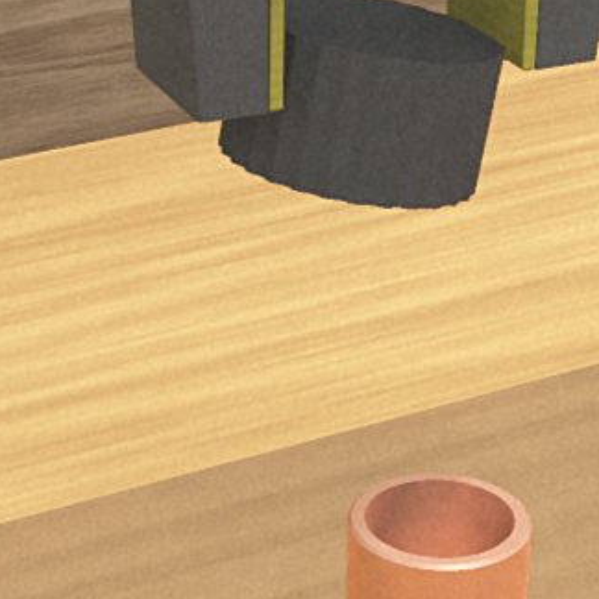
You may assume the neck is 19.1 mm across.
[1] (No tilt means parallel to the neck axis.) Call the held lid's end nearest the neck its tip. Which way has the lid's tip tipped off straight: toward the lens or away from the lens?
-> Toward the lens, by 7°.
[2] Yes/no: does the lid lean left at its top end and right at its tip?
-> no
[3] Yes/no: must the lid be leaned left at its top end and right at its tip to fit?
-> yes
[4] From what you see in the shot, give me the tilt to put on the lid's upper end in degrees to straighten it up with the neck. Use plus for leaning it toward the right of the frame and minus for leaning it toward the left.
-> -9°
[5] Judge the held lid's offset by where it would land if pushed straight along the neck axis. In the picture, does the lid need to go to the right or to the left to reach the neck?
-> It needs to go to the right.
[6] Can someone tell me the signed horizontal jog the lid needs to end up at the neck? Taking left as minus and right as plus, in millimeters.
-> +10.5 mm
